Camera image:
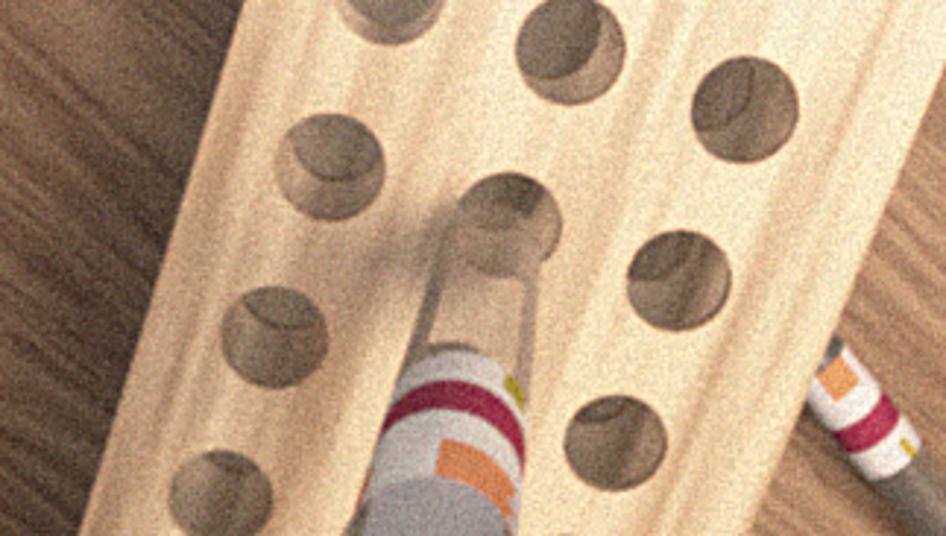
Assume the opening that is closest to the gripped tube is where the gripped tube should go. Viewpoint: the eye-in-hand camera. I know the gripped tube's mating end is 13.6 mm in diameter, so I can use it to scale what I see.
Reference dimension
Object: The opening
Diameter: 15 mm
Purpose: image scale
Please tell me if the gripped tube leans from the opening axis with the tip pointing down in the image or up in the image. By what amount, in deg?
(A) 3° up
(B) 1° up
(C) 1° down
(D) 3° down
A
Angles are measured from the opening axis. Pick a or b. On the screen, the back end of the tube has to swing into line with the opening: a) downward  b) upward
b
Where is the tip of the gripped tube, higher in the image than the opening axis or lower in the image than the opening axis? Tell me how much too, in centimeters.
0.21 cm lower
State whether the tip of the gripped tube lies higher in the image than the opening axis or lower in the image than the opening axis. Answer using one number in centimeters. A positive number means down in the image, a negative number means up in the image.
0.21
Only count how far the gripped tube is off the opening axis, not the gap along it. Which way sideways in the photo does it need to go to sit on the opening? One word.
right
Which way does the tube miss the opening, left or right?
left
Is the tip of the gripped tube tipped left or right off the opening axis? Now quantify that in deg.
7° right
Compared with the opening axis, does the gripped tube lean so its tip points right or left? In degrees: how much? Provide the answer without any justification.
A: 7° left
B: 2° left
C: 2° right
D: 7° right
D
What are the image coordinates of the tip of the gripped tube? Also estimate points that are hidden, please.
(491, 252)
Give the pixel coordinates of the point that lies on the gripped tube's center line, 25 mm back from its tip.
(478, 317)
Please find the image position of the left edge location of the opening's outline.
(452, 226)
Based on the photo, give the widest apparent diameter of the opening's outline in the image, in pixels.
110
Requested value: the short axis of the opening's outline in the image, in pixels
106
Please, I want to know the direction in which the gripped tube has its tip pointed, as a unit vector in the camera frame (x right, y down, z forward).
[0.07, -0.28, 0.96]
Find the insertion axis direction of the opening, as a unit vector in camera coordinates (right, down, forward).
[-0.05, -0.23, 0.97]
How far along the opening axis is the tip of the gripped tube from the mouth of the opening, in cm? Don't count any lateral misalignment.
Can't tell exactly from nearly end-on: probably 0.00 to 1.60 cm. A look from the side would settle it.
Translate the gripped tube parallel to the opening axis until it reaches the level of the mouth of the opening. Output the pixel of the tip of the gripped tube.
(488, 240)
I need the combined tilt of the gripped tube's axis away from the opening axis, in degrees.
8
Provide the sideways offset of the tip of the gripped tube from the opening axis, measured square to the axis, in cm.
0.32
